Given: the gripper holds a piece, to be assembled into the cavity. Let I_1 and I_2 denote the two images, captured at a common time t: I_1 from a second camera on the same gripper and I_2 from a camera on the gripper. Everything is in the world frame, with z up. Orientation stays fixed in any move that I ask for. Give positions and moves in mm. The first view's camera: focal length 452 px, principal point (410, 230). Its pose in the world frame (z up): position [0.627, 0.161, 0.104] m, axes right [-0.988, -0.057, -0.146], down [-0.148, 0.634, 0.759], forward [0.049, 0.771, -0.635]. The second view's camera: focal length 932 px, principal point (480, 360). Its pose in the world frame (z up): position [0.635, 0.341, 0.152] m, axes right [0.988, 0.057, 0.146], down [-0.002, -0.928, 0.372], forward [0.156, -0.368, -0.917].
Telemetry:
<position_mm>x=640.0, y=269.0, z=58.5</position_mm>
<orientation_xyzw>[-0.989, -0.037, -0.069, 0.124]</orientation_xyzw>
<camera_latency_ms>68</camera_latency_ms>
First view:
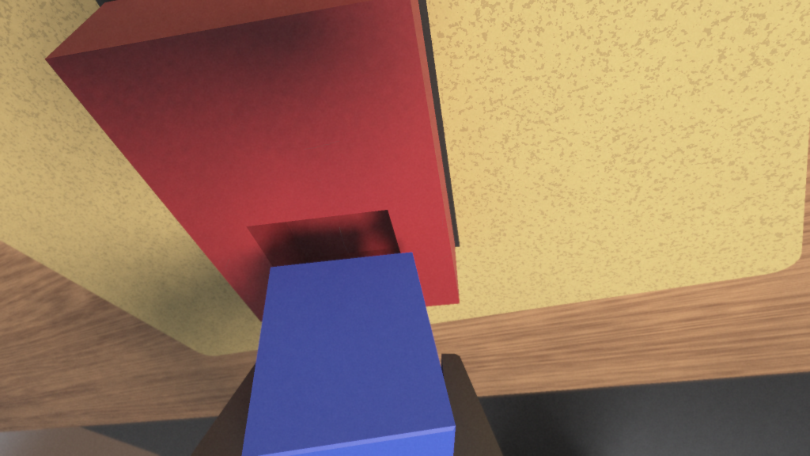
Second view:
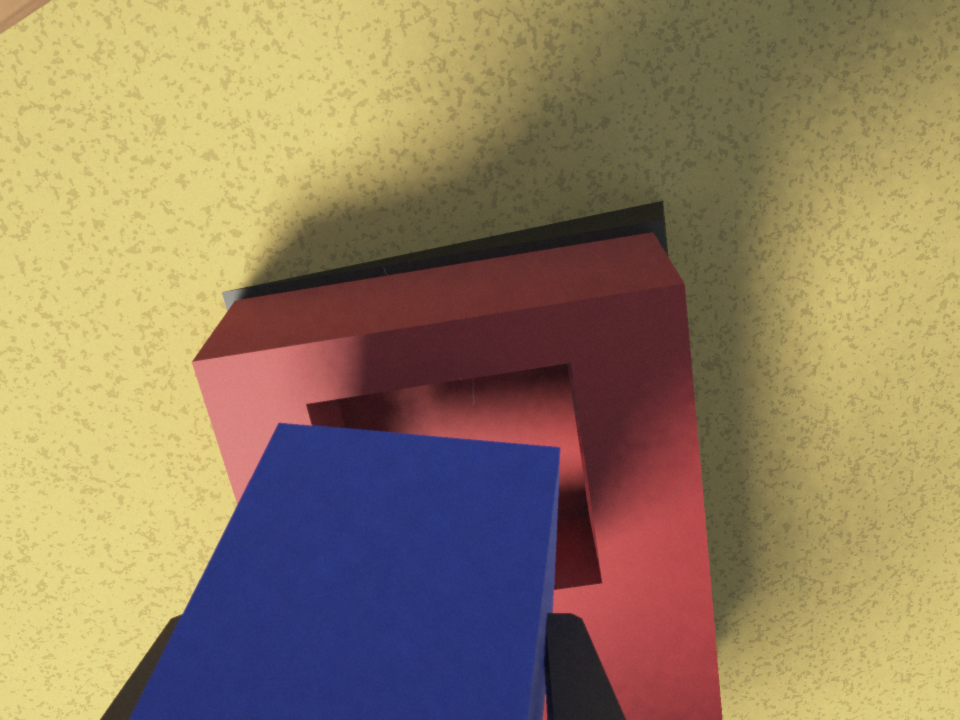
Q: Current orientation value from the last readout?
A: [-0.989, -0.037, -0.069, 0.124]
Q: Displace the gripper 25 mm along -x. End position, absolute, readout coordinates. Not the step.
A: x=615.0, y=269.0, z=58.5
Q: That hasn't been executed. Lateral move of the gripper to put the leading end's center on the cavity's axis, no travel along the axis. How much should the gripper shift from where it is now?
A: x=4.7, y=-2.8, z=0.6
